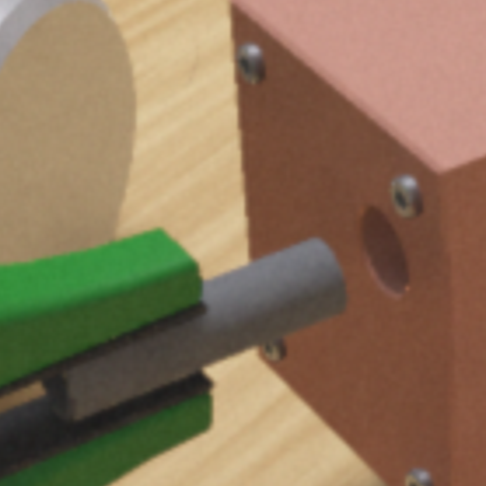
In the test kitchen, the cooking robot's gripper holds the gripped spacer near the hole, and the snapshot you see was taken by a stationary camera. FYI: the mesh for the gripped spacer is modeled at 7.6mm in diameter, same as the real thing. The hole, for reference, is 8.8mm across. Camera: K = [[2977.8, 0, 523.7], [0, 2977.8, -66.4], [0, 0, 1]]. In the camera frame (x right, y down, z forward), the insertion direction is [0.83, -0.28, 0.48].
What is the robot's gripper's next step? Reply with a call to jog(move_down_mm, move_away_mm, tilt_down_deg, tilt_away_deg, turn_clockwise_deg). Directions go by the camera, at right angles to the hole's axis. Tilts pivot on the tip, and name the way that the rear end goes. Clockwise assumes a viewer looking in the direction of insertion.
jog(-0.3, -0.2, 0, 0, 0)

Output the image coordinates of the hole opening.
(381, 251)

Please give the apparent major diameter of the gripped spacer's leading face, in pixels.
80 px

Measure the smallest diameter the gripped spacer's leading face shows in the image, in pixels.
31 px

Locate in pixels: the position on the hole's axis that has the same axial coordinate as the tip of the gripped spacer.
(326, 273)

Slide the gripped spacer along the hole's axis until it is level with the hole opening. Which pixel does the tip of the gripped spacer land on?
(382, 254)
